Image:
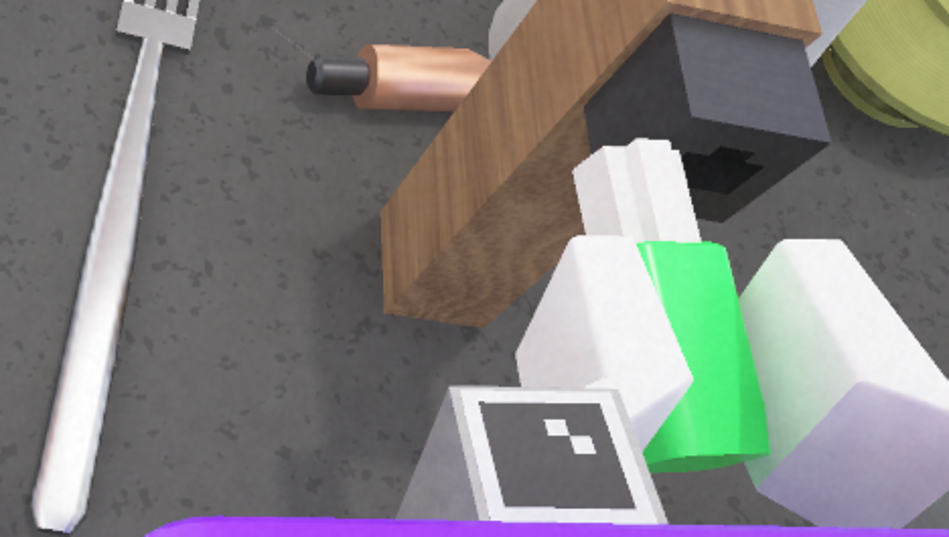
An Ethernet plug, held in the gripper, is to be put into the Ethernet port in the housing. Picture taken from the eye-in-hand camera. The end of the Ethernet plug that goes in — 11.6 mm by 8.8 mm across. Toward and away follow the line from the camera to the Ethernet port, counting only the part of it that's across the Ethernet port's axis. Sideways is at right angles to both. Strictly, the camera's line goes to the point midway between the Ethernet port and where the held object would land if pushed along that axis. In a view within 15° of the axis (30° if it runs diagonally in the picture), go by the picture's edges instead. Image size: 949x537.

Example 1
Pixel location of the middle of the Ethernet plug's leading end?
[624, 158]
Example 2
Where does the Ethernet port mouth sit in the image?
[708, 173]
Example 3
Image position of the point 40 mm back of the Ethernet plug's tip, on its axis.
[689, 445]
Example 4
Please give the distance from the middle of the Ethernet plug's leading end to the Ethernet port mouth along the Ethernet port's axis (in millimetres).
2.1 mm
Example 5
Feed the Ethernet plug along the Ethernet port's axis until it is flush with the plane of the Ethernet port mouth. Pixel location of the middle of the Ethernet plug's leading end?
[622, 146]
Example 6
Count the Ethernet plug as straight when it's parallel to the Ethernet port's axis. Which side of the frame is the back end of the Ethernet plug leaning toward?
Right
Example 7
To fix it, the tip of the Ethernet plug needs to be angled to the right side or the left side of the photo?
It needs to be angled to the right side.
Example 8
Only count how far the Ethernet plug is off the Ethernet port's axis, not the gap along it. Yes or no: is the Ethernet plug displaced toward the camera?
Yes
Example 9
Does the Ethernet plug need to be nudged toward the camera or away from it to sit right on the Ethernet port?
Away from it
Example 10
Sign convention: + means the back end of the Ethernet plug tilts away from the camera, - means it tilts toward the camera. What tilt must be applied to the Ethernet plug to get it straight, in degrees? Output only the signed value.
-11
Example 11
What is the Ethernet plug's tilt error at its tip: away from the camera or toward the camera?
The tip is off by 11° toward the camera.
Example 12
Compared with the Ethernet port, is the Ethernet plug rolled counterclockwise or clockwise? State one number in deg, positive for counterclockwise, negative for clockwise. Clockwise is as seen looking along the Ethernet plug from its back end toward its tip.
-2
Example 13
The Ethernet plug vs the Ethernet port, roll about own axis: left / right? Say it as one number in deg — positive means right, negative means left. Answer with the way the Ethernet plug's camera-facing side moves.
2
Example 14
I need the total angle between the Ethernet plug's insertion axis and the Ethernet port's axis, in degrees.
12°
